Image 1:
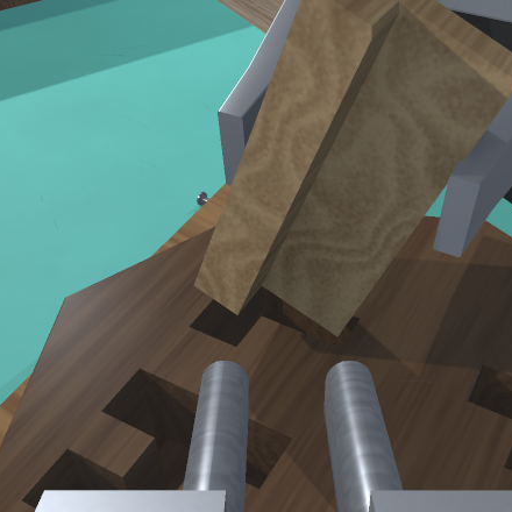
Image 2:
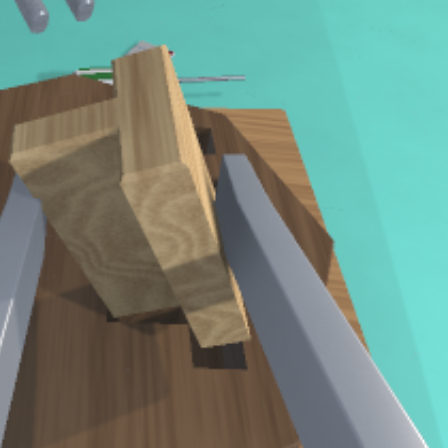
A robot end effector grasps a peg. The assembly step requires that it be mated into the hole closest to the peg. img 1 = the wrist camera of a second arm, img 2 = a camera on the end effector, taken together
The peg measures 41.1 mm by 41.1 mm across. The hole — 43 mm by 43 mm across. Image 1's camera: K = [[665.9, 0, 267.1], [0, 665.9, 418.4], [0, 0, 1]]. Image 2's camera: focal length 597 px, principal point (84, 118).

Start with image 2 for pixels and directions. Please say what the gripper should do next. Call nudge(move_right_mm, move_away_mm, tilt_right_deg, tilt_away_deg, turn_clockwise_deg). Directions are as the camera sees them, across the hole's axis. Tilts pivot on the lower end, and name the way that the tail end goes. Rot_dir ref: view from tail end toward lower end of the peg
nudge(-0.3, -0.3, 18, 9, 2)
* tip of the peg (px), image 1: (286, 288)
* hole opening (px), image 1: (286, 307)
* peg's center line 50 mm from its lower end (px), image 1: (361, 152)
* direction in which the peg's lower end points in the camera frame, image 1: [-0.33, 0.48, 0.81]
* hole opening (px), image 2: (171, 305)
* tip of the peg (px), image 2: (174, 291)
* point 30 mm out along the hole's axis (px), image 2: (180, 249)
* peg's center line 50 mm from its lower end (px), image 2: (130, 201)
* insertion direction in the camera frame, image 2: [0.00, 0.76, 0.65]
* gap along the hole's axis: 7.9 mm
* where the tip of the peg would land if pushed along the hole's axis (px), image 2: (172, 304)
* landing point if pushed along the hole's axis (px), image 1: (285, 307)
